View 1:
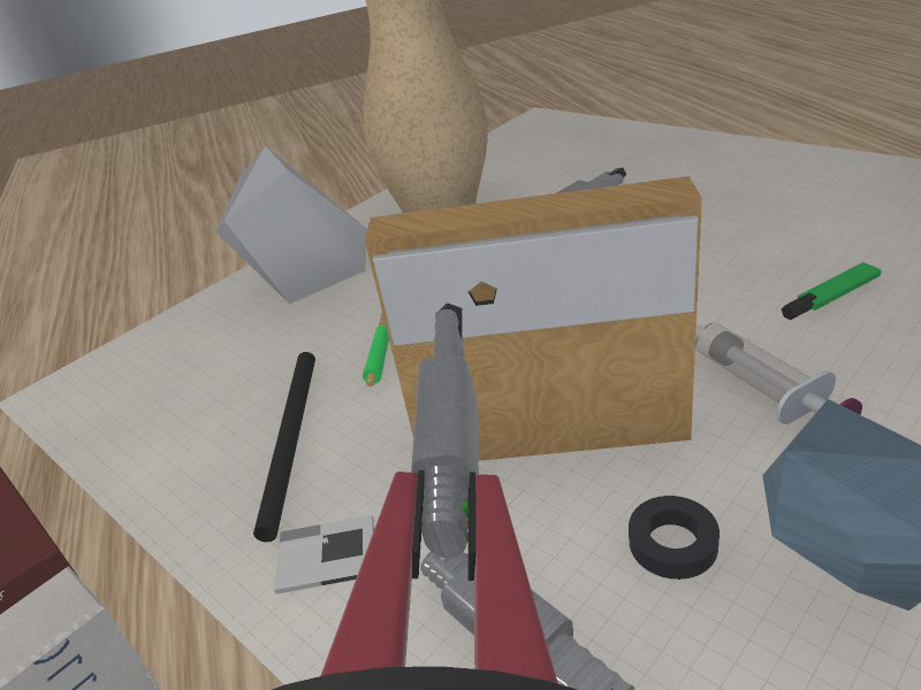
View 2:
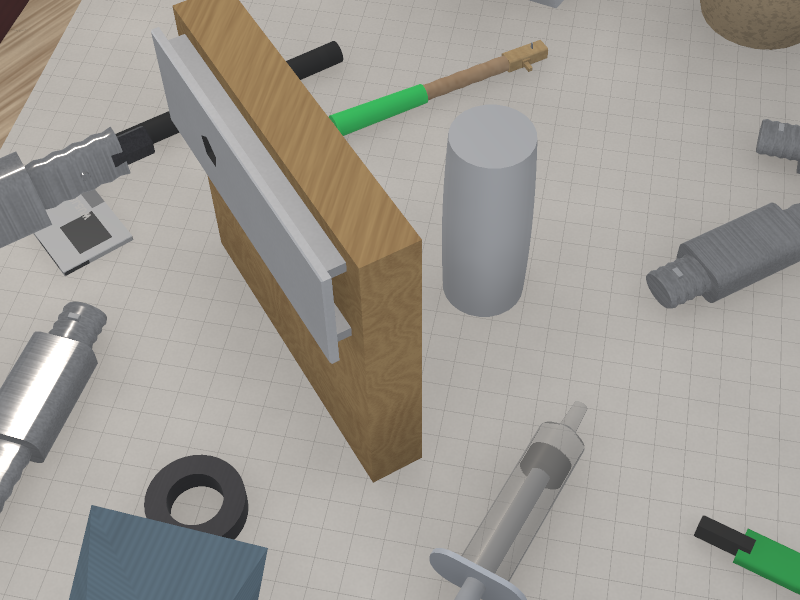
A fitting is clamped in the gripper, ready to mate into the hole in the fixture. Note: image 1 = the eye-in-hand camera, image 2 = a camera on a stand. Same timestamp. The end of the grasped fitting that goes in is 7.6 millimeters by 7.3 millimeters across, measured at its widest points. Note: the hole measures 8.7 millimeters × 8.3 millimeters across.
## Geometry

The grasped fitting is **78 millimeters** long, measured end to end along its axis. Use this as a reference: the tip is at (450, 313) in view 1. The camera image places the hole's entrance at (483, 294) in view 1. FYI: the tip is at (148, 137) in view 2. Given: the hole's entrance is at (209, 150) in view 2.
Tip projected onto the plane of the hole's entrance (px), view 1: (450, 291)

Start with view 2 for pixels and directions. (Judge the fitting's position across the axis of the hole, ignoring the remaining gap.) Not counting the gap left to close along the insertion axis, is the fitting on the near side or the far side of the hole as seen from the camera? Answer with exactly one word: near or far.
far

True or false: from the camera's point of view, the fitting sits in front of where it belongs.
False
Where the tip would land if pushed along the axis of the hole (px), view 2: (192, 120)

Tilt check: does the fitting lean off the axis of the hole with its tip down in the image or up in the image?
Up

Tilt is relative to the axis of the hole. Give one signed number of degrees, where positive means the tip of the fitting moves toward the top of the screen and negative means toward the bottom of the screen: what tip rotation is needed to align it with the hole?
-2.2

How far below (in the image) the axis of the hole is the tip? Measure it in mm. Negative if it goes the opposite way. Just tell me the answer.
-8

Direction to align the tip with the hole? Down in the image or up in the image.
Down

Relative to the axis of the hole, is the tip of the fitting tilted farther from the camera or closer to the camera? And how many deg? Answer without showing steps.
Closer, 2.2°

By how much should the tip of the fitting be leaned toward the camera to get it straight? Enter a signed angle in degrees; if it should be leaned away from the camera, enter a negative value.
-2.2°
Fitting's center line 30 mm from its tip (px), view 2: (35, 188)
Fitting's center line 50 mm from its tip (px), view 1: (447, 441)
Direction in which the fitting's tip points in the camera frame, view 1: [0.00, -0.63, 0.78]
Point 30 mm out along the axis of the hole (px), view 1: (484, 354)
